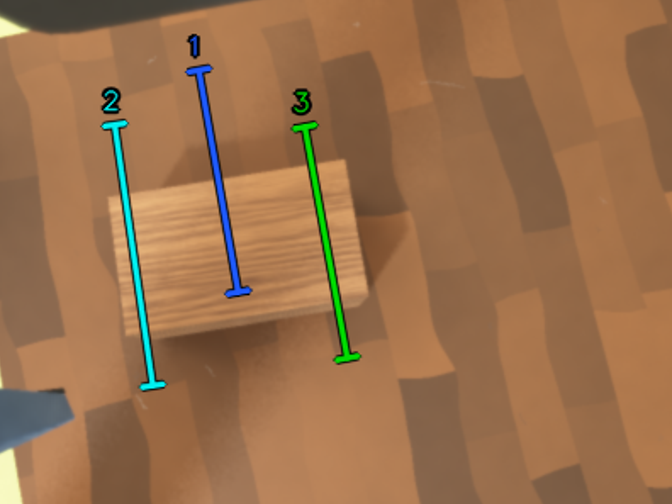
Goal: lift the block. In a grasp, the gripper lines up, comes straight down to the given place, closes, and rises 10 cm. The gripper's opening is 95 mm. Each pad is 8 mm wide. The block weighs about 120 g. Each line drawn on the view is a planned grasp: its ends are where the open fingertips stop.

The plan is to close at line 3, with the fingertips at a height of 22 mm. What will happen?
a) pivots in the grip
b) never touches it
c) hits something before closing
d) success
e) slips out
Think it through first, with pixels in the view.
Open fingertips: [304, 126] and [347, 358]
Way in: clear.
The fingers overlap it by 21 mm from their tips.
Width at the pads: 50 mm
Once gripped, the pads press on it head-on.
Weight: about 120 g
Center of mass: [243, 255], 33 mm horizontally from the middle of where it's gripped
The pads can hold that.
Answer: d
